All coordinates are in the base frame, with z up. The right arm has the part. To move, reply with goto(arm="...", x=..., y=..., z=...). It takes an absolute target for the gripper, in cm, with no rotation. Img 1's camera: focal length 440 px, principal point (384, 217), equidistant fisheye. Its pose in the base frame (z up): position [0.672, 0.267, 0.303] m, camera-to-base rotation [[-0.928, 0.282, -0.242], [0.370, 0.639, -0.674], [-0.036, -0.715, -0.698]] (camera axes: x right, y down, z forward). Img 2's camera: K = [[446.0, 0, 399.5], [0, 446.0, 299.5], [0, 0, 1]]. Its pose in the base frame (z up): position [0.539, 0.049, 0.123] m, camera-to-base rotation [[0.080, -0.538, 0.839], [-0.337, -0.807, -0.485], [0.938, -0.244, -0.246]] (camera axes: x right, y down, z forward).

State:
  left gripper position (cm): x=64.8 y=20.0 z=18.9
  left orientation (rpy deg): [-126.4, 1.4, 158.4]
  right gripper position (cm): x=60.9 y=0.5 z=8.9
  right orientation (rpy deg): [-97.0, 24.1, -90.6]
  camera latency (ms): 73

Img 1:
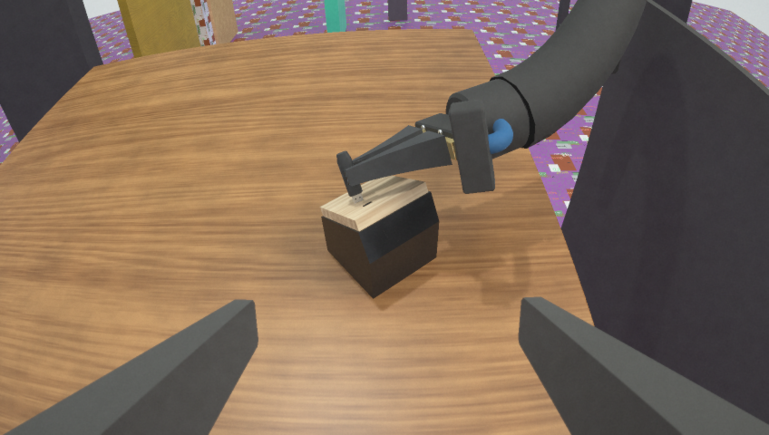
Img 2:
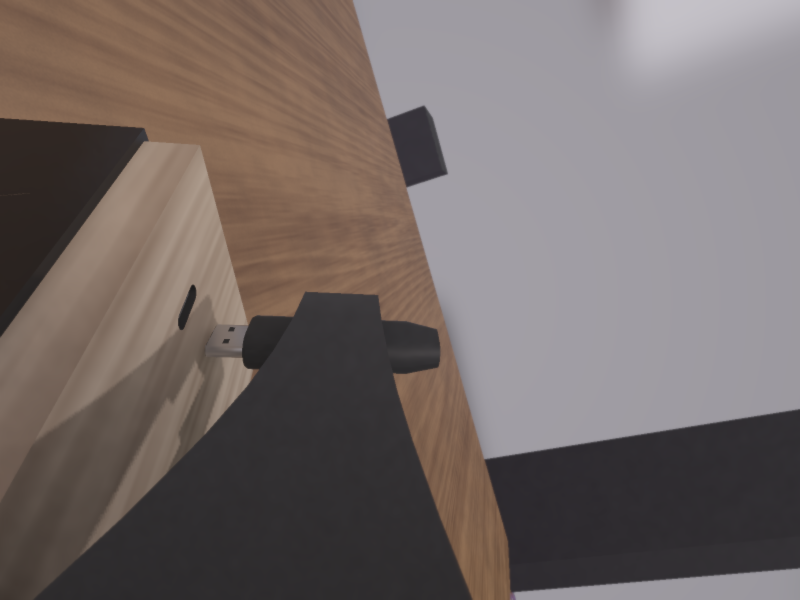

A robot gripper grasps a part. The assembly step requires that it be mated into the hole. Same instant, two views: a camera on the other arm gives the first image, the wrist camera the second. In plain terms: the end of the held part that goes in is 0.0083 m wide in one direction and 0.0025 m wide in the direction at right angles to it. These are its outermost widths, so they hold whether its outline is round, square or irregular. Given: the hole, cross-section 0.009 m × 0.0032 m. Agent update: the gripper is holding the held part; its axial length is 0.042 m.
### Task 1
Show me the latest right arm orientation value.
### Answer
[-97.0, 24.1, -90.6]
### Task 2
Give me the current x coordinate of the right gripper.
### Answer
60.9
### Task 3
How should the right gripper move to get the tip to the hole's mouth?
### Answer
goto(arm="right", x=60.5, y=1.5, z=9.3)
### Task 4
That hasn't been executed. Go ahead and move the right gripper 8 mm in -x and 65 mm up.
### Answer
goto(arm="right", x=60.1, y=0.5, z=15.4)
